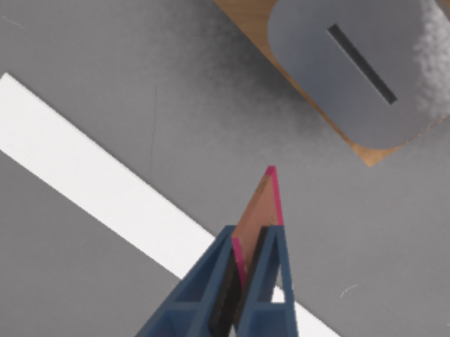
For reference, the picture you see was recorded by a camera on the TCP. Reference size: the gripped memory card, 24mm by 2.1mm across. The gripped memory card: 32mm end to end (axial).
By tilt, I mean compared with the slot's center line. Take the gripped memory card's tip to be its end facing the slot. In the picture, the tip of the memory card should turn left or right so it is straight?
left
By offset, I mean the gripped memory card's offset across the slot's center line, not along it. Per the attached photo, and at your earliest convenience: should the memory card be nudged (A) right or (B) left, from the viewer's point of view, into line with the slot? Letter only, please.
A
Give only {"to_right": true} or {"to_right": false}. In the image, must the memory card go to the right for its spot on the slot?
{"to_right": true}
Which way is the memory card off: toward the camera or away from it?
Away from the camera, 45.9 mm.
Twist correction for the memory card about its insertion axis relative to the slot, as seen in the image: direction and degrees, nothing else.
counterclockwise 37°
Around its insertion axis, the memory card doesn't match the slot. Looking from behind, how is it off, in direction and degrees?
Clockwise by 37°
